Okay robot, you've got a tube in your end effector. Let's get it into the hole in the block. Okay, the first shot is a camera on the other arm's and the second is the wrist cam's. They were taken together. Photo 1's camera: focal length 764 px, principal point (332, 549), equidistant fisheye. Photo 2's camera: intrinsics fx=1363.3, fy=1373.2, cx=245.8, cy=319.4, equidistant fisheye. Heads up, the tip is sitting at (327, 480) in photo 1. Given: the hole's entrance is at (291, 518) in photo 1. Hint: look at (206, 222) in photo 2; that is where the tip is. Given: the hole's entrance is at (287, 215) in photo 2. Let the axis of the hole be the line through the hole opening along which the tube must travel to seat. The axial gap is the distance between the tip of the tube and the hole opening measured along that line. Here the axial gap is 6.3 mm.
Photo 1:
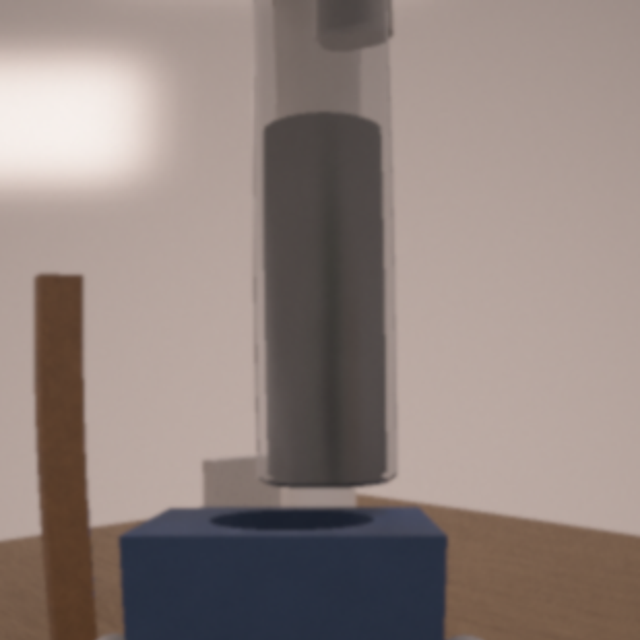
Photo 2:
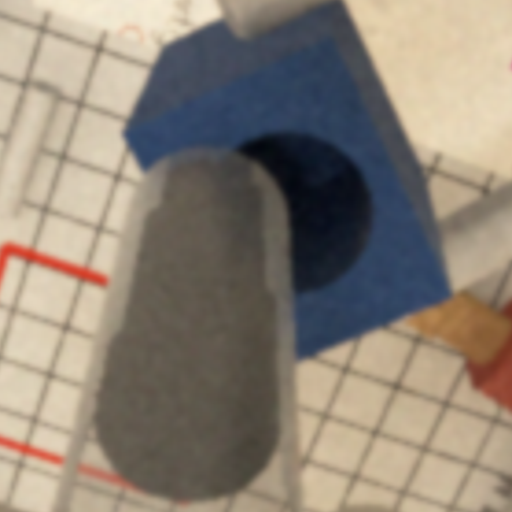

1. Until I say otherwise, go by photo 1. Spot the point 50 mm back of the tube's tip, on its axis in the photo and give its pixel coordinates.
(323, 237)
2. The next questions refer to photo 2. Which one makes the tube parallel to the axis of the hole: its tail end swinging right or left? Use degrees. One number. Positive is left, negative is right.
2.3
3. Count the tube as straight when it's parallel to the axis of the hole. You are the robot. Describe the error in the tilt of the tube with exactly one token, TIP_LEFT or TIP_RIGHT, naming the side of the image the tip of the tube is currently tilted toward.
TIP_LEFT
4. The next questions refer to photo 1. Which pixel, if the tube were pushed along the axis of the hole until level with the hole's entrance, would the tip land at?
(327, 511)
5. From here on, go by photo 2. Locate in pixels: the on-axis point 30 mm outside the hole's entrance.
(283, 279)
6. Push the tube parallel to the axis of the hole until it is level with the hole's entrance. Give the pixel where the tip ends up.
(209, 210)
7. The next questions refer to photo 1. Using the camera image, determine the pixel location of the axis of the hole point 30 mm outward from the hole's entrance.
(290, 359)
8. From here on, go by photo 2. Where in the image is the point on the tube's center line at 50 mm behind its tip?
(195, 345)
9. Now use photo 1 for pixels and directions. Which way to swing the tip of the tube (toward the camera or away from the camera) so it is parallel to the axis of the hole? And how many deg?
toward, 2.2°
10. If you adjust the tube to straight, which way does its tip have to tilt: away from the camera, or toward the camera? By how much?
Toward the camera, 2.2 degrees
